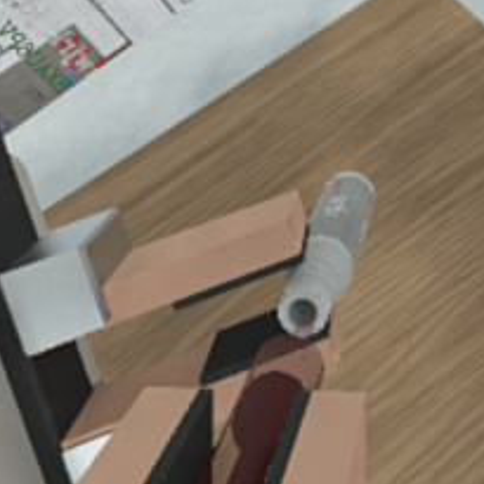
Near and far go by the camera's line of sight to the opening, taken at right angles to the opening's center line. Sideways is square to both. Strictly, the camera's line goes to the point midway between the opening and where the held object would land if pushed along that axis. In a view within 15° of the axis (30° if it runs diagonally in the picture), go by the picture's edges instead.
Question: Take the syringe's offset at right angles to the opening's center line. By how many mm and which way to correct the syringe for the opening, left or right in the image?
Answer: 2 mm left
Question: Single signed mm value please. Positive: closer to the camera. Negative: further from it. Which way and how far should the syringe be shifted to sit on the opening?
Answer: -3
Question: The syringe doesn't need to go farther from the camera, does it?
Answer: Yes, it does.
